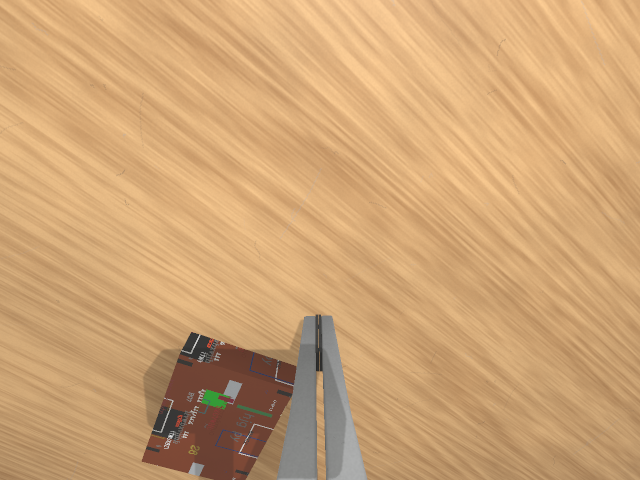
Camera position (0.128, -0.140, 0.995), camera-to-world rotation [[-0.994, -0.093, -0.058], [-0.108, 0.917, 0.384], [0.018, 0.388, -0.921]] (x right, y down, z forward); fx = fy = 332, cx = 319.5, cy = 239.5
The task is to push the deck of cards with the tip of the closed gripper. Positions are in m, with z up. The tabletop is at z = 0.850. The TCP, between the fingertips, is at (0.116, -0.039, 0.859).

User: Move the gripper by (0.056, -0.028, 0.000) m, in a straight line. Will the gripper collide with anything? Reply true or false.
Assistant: false

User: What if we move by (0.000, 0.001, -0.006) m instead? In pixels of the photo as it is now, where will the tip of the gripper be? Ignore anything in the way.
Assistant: (318, 317)

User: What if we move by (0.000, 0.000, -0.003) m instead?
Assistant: (318, 320)
